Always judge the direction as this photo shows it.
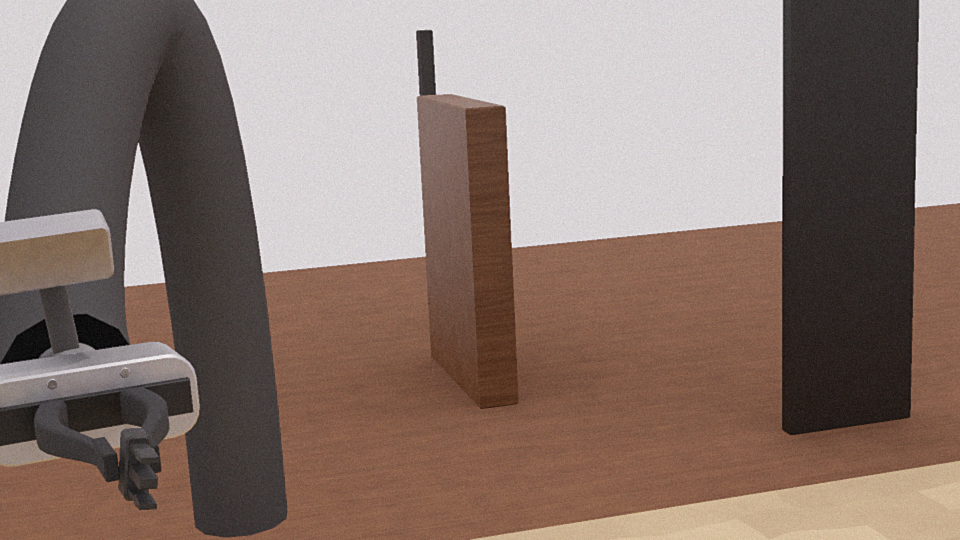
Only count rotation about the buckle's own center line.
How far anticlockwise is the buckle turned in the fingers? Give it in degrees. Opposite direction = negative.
-9
